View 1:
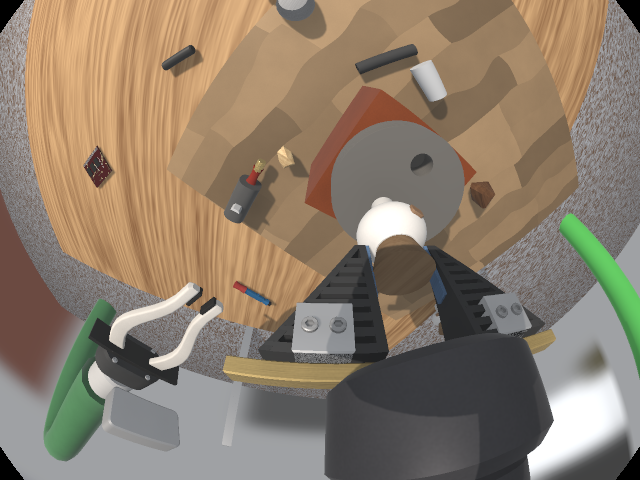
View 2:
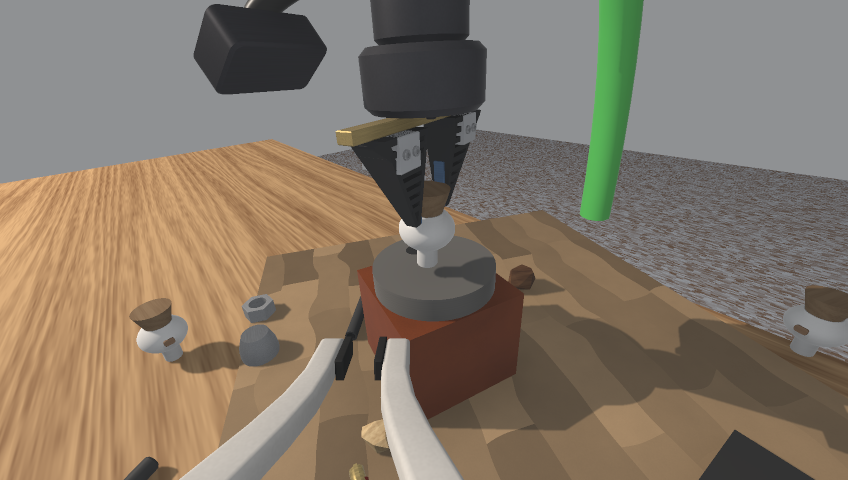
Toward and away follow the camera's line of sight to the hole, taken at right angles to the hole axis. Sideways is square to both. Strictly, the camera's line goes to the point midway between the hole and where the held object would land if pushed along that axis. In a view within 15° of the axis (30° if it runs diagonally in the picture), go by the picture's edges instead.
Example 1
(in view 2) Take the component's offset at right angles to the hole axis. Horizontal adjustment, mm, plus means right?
-8.0 mm

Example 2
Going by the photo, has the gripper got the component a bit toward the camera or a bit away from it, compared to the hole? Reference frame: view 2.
A bit toward the camera, 32.2 mm.

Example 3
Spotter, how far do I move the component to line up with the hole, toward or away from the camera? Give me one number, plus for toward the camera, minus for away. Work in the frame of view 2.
-32.2 mm

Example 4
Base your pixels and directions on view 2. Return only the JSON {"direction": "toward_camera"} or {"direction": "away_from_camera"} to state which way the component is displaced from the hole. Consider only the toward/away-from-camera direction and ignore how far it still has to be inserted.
{"direction": "toward_camera"}

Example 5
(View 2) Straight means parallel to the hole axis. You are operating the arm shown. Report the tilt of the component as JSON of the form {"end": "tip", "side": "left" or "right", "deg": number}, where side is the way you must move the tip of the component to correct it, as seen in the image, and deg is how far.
{"end": "tip", "side": "right", "deg": 2}

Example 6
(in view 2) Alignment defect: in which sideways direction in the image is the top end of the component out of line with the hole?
Right

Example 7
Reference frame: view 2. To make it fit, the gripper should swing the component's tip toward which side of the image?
Right
